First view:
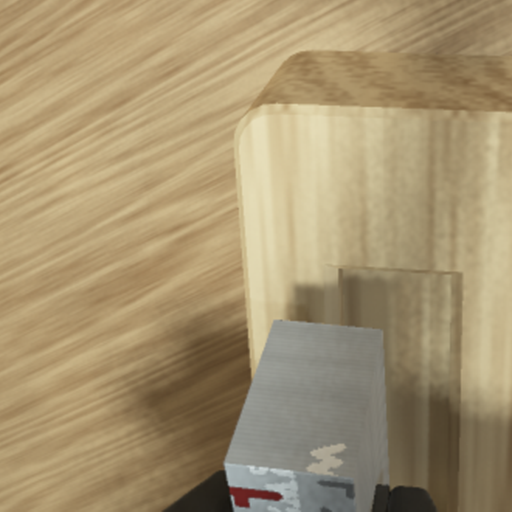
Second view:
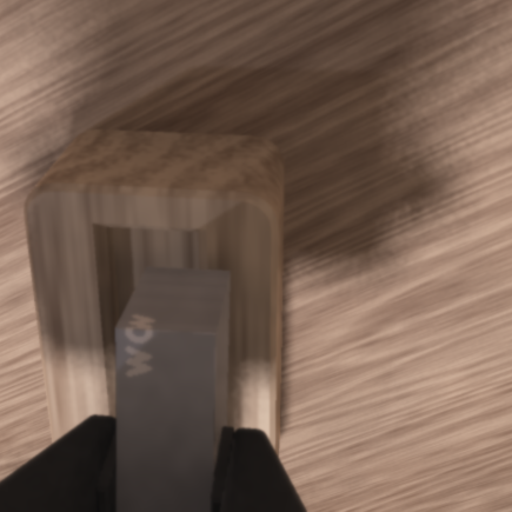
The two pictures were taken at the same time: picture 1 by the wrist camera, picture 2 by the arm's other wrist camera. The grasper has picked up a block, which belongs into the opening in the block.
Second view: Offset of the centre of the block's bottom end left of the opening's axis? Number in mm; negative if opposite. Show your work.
Leading end at [186, 395], opening at [156, 349]
Gap along the axis ≈ 8.3 mm
Pushed straight in, it lands at [194, 364]
Its miss has a component of 40.8 px right
Scale that way ≈ 4.83 px/mm
Offset = 40.8 / 4.83 = 8.4 mm
Answer: -8.4
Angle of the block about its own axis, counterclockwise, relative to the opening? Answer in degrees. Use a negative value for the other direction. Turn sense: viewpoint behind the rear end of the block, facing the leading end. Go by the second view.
-1
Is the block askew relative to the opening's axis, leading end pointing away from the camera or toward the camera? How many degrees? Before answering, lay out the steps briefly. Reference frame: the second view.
Leading end at [186, 395]
20 mm back along its center line: [167, 472]
If it were straight, that would be at [163, 491]
The difference has a component of 17.1 px toward the camera
At about 4.43 px/mm, that's 17.1 / 4.43 = 3.9 mm
Its rear end leans asin(3.9 / 20) = 11° that way, so its leading end points away from the camera
Answer: 11° away
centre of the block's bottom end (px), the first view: [338, 437]
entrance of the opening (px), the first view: [394, 416]
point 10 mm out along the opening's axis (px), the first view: [386, 464]
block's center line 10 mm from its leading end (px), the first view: [324, 498]
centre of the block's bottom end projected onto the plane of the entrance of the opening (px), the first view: [347, 399]
